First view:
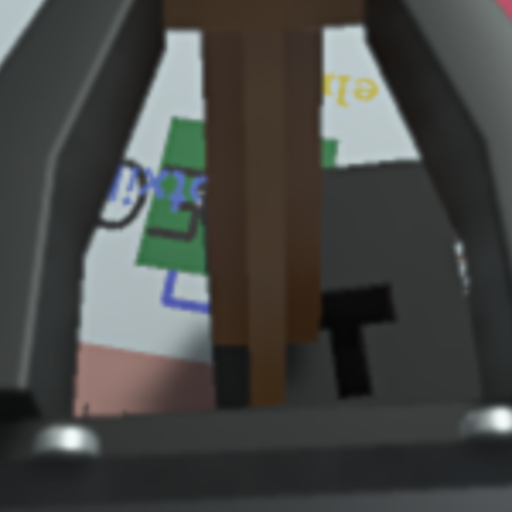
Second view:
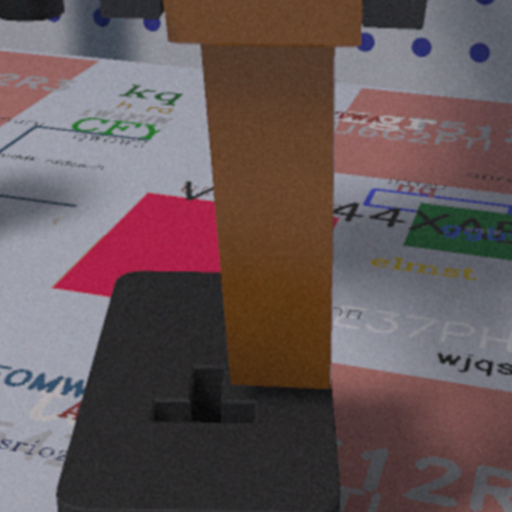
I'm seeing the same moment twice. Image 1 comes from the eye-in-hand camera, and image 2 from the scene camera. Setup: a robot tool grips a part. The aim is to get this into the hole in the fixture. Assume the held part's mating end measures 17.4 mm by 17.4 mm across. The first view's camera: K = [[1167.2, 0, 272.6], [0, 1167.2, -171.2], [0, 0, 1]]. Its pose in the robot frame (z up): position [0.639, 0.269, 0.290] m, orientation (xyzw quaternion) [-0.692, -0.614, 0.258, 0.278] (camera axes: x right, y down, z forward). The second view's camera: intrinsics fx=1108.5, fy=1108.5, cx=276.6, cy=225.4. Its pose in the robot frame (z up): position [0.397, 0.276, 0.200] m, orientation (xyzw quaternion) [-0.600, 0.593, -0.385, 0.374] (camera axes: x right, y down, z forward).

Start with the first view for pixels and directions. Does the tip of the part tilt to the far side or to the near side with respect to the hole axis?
Near side

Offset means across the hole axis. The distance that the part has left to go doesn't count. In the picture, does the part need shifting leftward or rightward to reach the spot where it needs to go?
It needs shifting rightward.

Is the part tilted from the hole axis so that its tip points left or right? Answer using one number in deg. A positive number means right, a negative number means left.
0.2

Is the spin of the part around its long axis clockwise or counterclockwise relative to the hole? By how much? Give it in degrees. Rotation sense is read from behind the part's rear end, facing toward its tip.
4.4° clockwise

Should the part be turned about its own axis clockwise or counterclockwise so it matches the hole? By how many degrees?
4.4° counterclockwise

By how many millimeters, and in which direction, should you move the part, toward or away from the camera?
5.6 mm away from the camera

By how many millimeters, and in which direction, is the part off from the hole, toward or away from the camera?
5.6 mm toward the camera
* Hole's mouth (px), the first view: (346, 341)
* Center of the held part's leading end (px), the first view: (266, 357)
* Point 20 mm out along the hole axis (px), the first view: (350, 292)
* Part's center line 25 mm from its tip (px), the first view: (265, 243)
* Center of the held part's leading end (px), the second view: (284, 348)
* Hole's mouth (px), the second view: (206, 392)
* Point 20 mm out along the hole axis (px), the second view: (205, 294)
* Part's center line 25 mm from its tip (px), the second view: (280, 249)
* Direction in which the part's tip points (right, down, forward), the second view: [0.03, 0.72, 0.69]
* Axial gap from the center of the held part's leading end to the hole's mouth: 7.3 mm
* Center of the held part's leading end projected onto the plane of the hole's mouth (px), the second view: (283, 382)
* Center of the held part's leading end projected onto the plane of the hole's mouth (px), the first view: (267, 374)

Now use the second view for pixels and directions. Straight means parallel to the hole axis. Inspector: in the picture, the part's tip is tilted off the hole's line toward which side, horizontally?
Right

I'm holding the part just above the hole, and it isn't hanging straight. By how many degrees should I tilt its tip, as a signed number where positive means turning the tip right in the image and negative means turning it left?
-3.0°

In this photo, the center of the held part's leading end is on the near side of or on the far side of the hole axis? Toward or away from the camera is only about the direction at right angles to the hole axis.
Far side
